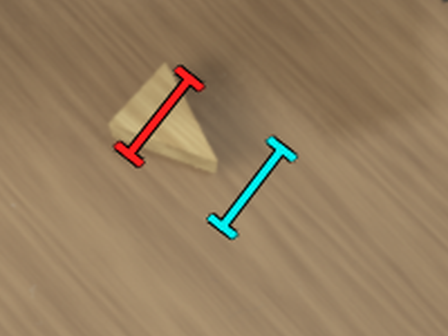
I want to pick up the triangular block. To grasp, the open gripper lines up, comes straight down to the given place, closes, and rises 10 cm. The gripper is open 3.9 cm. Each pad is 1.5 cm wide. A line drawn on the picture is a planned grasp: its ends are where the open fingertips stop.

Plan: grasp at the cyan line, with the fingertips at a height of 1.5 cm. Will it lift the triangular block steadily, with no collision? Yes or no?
No
